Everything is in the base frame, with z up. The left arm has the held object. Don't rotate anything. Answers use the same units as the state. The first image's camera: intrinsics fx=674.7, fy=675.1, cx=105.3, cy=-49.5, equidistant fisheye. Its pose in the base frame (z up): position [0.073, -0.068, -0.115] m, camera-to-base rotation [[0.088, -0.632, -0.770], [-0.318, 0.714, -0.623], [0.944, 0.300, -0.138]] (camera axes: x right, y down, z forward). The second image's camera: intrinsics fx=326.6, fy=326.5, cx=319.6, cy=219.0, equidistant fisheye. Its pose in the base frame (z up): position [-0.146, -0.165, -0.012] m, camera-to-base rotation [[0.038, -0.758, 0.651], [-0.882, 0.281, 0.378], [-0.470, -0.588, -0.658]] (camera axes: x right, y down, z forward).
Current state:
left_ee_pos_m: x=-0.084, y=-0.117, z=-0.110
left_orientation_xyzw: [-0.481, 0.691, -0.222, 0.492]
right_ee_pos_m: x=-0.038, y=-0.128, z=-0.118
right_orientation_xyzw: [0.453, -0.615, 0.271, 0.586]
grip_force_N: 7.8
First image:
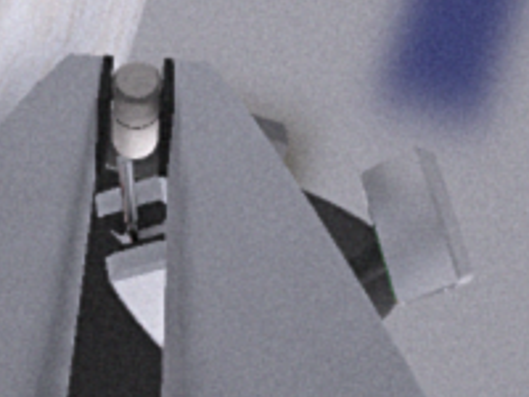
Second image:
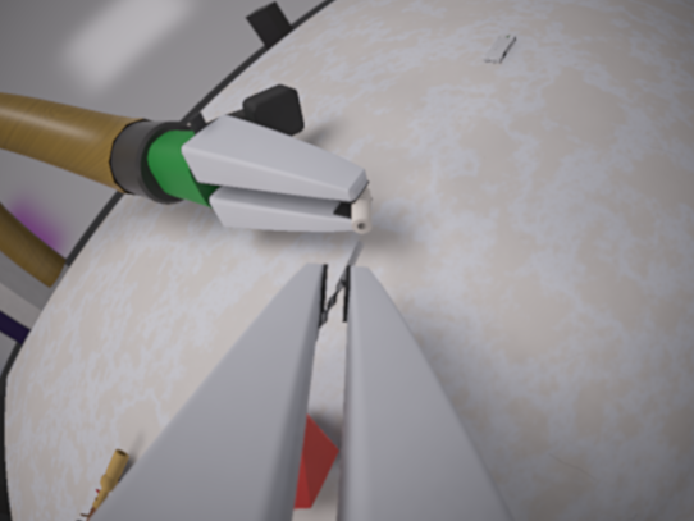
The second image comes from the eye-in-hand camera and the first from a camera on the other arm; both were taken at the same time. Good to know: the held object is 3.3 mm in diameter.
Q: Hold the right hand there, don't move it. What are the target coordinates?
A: x=-0.038, y=-0.128, z=-0.118
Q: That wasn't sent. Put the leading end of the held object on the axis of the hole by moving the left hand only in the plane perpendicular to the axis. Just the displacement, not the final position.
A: x=0.000, y=-0.001, z=0.002
